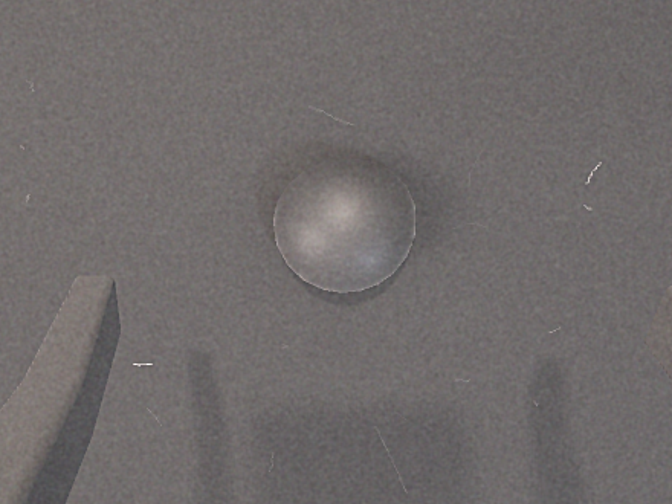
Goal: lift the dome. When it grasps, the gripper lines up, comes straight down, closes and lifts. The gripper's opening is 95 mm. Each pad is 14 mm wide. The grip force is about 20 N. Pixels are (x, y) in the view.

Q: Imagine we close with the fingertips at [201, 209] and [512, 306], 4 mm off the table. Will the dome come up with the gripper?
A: Yes.
